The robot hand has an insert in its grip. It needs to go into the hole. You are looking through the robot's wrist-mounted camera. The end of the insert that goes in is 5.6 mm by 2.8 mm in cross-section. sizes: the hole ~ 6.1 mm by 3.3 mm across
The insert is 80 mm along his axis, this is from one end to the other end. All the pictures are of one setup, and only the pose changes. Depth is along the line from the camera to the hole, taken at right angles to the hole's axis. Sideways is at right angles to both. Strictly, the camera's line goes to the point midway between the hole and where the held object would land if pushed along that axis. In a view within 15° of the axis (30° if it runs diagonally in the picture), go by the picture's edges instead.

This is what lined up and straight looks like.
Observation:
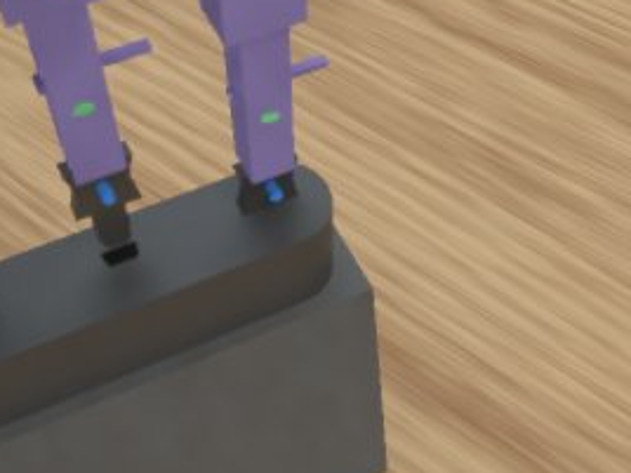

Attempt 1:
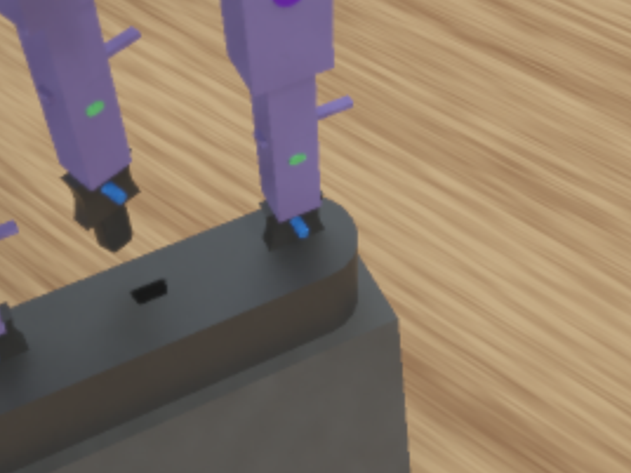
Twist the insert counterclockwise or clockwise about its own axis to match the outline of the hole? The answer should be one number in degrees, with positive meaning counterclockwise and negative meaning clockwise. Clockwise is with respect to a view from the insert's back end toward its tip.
-21
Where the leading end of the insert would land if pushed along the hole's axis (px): (129, 276)

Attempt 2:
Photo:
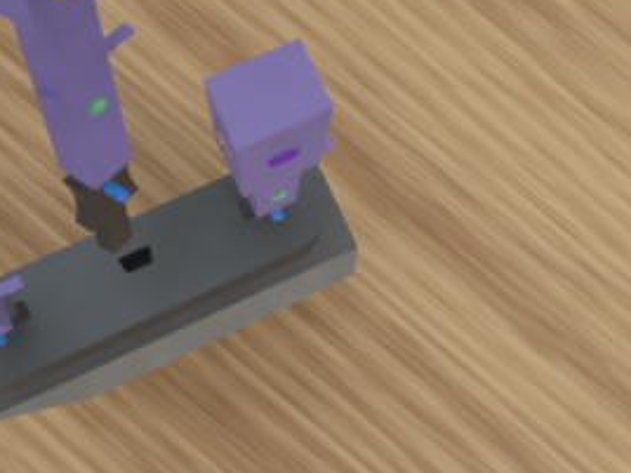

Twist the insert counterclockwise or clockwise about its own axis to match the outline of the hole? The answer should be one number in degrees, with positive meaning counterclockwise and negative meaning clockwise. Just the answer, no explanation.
-28
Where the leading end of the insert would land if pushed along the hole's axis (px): (136, 259)

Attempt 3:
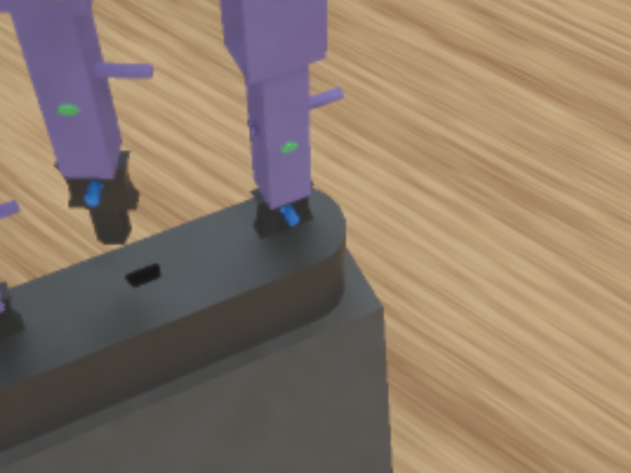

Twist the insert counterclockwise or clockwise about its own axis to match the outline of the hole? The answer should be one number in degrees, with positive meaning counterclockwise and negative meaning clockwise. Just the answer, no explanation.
29
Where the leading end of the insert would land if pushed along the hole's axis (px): (126, 282)

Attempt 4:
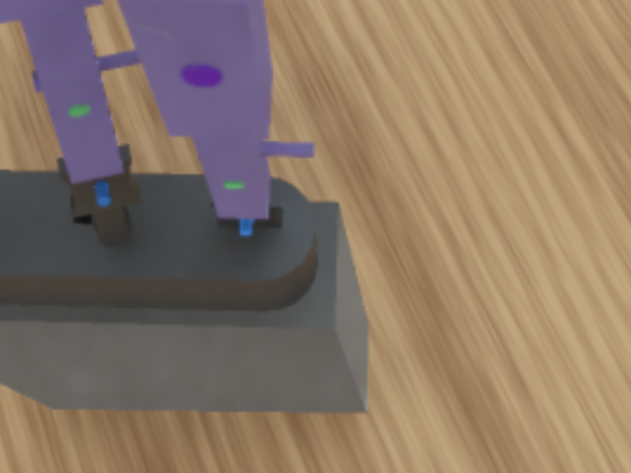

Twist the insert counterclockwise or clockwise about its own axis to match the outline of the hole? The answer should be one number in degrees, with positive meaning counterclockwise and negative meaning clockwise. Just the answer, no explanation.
-18
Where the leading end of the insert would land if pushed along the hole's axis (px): (118, 242)

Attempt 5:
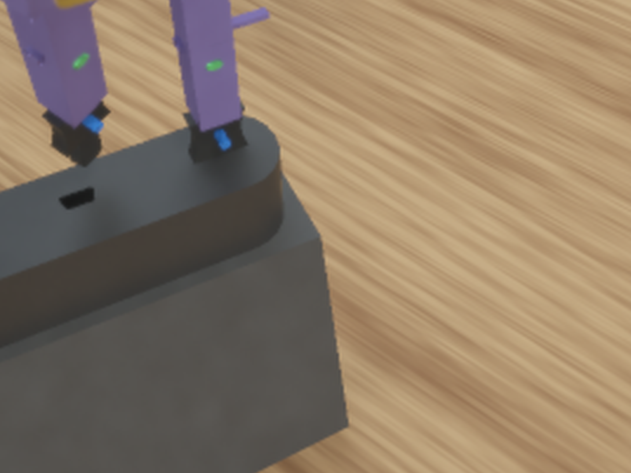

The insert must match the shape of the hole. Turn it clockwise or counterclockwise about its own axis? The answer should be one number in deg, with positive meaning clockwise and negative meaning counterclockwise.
30
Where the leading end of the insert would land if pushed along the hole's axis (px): (97, 187)

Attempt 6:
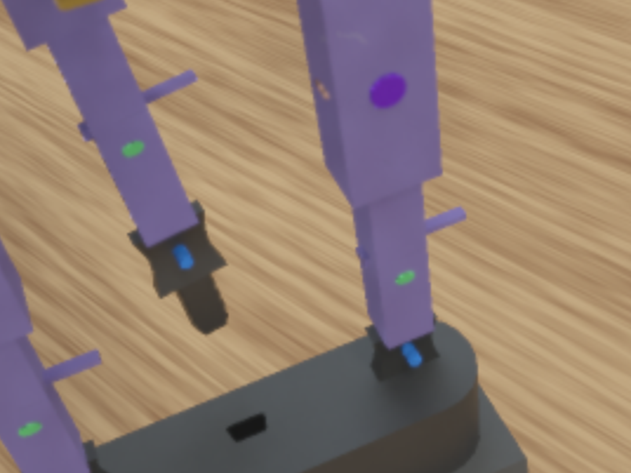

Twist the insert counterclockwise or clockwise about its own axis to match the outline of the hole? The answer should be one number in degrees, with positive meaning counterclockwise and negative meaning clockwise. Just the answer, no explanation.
-4
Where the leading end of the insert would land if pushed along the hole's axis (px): (233, 386)

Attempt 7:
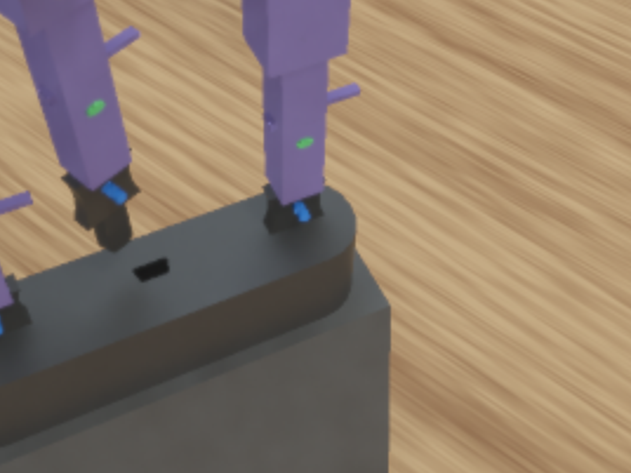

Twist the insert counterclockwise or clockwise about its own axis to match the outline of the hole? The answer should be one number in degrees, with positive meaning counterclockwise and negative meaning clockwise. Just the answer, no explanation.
-22
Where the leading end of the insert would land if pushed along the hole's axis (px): (126, 277)
